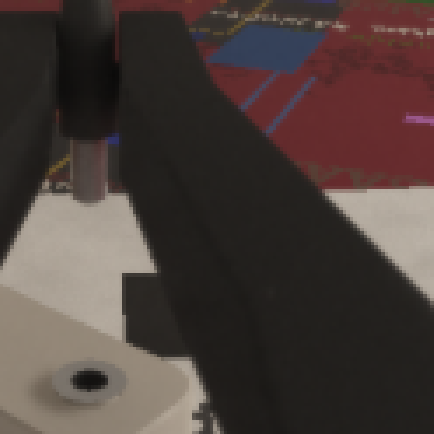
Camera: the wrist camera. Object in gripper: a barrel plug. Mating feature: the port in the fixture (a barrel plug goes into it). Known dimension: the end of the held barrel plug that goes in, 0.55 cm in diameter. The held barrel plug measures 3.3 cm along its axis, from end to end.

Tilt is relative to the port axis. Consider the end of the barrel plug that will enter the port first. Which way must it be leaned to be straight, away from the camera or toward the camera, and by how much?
Away from the camera, 5°
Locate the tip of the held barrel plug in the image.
[89, 200]
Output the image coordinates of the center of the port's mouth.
[89, 380]
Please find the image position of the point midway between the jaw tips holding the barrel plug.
[88, 53]
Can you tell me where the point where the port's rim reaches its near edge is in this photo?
[89, 391]
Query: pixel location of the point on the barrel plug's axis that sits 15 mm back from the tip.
[88, 104]
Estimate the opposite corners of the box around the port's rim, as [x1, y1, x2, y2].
[70, 369, 109, 391]
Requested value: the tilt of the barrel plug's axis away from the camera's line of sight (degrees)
69 deg
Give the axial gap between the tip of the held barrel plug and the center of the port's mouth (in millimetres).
33.6 mm
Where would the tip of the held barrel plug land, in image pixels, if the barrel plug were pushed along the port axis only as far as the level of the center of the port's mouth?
[90, 380]
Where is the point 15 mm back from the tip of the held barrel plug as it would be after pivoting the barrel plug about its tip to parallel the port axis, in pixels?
[89, 107]
